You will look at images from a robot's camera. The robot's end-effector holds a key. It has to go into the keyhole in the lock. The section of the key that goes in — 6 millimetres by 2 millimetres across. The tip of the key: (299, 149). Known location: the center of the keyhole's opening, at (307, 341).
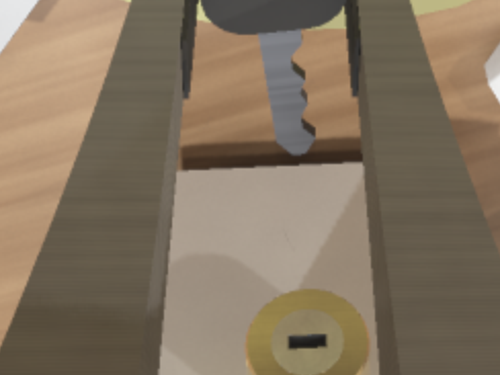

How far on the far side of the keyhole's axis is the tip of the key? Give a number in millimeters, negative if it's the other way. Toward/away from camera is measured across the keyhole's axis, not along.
2.9
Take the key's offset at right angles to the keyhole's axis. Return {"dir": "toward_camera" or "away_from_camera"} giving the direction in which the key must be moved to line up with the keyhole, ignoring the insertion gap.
{"dir": "toward_camera"}
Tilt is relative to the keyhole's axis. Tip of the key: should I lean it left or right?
Left.
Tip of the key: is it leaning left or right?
Right.
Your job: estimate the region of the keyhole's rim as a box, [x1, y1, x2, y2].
[287, 333, 327, 349]
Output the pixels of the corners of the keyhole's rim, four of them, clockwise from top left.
(287, 335), (326, 333), (327, 347), (287, 349)
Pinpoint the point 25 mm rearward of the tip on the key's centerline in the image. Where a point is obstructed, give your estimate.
(278, 20)
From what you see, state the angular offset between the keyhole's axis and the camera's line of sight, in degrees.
34°
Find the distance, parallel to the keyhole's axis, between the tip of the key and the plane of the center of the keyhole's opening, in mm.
41.4 mm
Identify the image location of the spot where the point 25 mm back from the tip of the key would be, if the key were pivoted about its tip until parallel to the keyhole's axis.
(293, 19)
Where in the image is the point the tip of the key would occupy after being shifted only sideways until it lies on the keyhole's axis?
(300, 164)
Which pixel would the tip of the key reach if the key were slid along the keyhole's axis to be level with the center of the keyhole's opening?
(306, 325)
